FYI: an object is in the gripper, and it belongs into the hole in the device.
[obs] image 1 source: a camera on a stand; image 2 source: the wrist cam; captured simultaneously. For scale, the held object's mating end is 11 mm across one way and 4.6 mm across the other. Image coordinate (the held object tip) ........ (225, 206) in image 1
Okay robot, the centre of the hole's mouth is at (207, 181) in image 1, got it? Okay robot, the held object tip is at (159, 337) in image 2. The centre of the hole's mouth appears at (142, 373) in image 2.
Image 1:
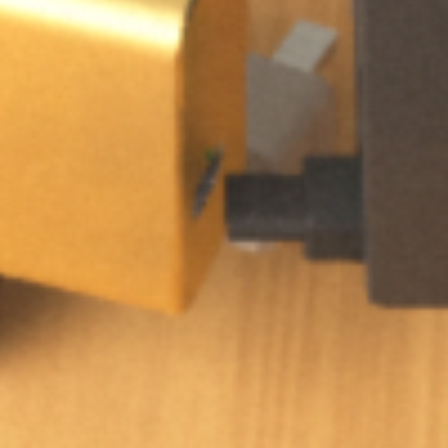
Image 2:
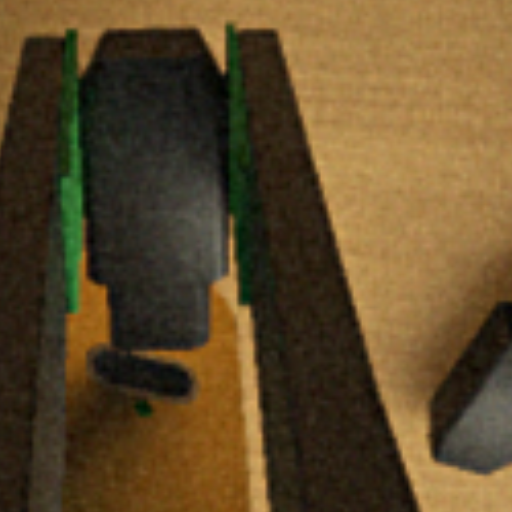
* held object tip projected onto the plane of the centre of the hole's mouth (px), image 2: (151, 356)
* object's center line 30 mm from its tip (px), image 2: (153, 109)
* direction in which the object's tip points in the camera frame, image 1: [-0.99, -0.02, -0.11]
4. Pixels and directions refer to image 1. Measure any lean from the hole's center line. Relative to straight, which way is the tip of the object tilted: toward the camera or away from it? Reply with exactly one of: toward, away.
toward
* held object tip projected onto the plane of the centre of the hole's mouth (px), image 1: (205, 201)
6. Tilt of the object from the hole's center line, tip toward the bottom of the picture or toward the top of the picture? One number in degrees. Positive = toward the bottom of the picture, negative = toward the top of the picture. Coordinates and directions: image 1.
+12
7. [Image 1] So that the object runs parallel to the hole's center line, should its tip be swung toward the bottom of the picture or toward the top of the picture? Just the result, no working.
up
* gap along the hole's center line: 2.9 mm
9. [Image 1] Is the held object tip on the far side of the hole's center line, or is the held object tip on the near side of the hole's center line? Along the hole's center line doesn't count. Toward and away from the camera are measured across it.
far side
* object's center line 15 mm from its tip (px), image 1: (335, 208)
